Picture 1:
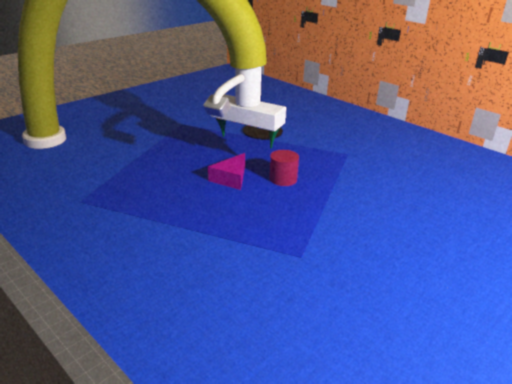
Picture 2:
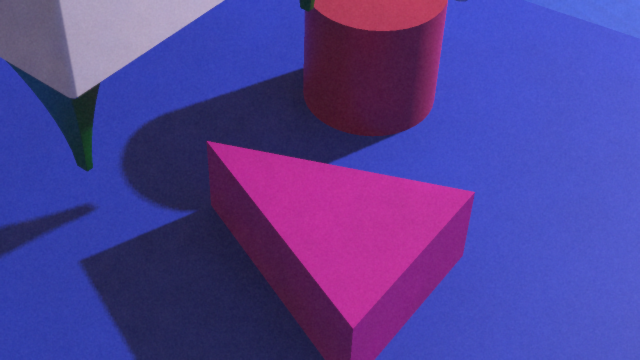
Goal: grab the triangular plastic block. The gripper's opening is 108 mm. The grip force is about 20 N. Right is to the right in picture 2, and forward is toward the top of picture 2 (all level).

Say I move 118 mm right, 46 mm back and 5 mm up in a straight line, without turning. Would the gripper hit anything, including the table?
No.
